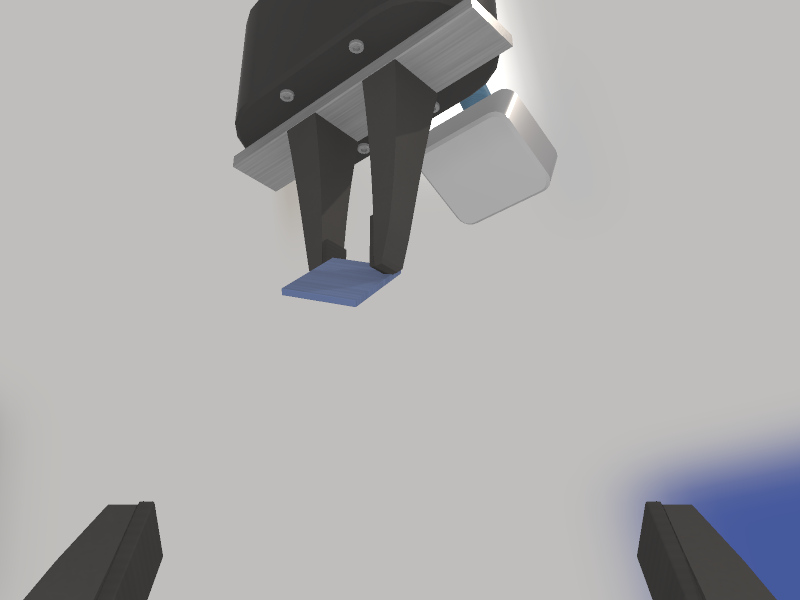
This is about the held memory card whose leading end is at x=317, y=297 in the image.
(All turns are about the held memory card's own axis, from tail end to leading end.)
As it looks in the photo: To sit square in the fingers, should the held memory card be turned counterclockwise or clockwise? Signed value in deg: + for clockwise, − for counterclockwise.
-31
